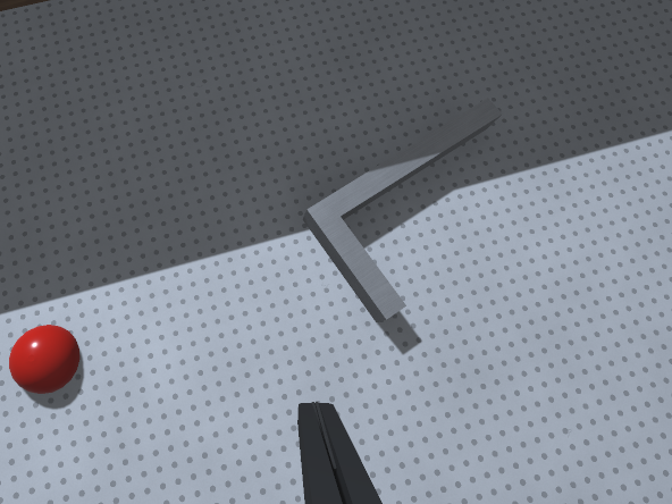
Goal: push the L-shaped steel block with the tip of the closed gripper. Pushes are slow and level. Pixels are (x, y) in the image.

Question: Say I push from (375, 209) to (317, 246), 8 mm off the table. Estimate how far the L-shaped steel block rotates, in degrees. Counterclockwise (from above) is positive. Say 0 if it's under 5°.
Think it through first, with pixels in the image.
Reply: In the image, it goes mostly left.
The center of mass is at (389, 196).
The push's line passes through the center of mass.
Pushing left, through the center of mass, slides it with almost no turn.
Answer: 0
